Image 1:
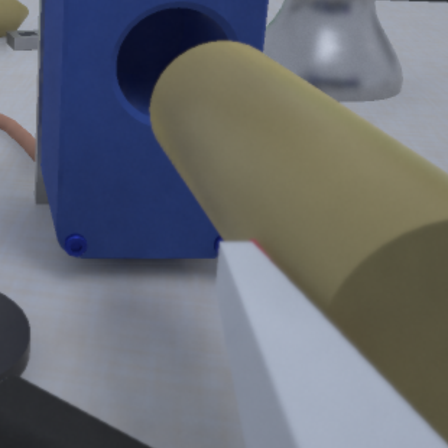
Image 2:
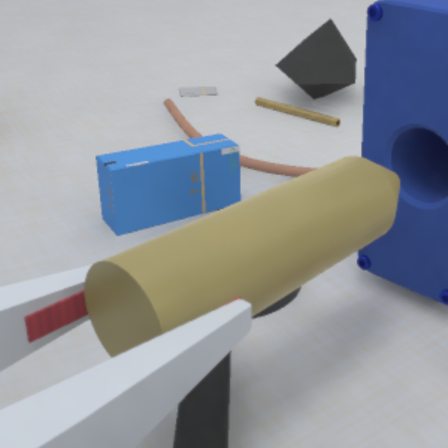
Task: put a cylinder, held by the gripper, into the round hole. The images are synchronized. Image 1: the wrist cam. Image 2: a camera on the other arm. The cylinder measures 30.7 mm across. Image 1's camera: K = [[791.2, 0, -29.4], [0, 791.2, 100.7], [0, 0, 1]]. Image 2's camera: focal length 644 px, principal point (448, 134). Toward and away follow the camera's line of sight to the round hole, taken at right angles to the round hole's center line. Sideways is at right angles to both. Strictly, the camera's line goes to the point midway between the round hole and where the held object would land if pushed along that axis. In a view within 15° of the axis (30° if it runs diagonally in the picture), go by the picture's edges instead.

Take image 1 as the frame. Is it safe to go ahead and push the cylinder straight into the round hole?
Yes. It's lined up and straight, so guide it straight in.
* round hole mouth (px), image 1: (175, 66)
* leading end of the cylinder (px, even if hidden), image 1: (195, 85)
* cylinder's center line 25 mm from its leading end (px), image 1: (227, 116)
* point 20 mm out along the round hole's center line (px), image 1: (196, 86)
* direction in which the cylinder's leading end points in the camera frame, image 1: [0.00, -0.29, 0.96]
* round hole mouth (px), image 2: (420, 167)
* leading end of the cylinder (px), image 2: (391, 181)
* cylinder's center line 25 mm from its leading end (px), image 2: (348, 203)
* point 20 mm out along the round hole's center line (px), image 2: (390, 182)
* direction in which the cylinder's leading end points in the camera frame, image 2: [0.52, -0.25, 0.82]
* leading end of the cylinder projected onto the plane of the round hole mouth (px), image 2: (420, 166)
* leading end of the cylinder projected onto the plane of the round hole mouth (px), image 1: (176, 66)
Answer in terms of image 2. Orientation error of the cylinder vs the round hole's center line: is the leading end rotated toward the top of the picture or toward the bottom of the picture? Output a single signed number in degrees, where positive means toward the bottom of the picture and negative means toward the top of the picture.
0
